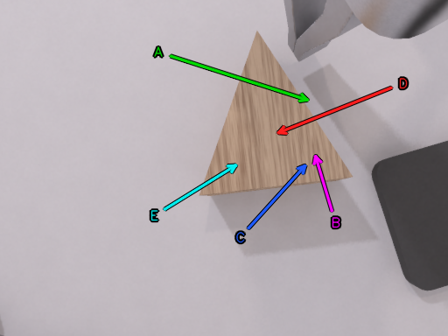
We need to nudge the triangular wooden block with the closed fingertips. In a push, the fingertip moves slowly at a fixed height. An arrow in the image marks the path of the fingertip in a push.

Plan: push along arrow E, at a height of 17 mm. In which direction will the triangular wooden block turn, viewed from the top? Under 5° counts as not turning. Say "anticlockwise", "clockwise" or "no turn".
anticlockwise
